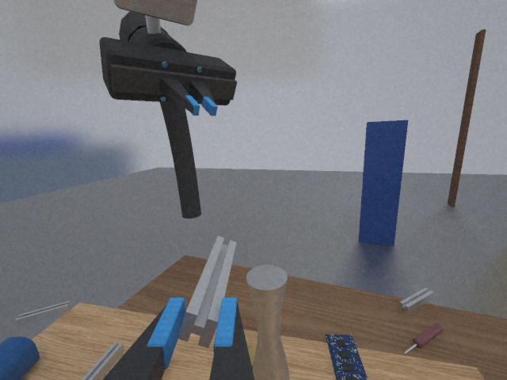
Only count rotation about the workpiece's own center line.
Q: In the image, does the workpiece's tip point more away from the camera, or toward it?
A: away
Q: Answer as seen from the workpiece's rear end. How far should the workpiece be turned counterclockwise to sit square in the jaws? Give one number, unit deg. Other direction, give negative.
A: 20
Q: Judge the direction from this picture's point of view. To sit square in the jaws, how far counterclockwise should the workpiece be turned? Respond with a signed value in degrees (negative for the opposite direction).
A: 20
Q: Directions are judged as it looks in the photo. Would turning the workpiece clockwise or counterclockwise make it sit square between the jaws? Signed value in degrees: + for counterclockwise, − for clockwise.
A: 20
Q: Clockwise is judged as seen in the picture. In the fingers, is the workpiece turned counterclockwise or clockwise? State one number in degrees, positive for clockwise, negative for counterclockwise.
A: 20
